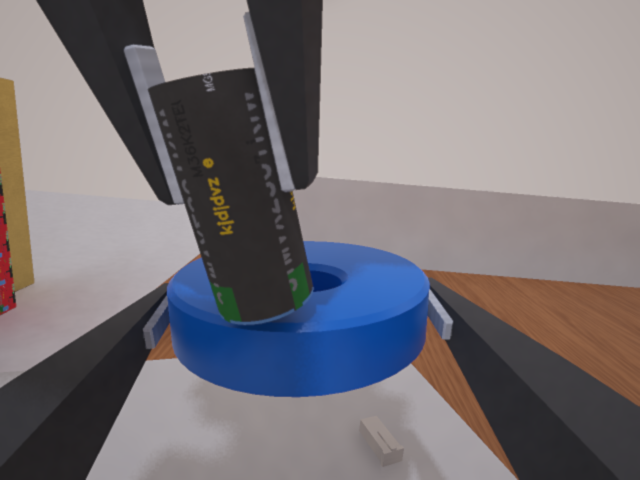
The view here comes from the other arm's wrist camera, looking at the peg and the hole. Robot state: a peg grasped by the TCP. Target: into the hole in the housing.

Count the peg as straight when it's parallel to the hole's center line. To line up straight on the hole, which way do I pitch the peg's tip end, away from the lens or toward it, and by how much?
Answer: Toward the lens, 6°

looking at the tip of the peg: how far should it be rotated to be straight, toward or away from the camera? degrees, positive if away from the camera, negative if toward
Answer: -6°

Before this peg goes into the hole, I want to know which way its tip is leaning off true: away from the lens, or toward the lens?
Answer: Away from the lens

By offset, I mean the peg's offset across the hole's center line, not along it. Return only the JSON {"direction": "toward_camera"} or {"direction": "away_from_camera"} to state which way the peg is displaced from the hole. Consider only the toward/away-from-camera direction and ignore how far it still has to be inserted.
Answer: {"direction": "toward_camera"}

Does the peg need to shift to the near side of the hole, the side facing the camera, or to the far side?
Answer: far

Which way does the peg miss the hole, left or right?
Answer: left

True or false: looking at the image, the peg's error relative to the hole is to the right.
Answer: False

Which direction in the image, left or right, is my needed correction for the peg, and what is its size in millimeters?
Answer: Right, 9.0 mm

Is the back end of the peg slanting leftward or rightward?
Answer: It slants leftward.
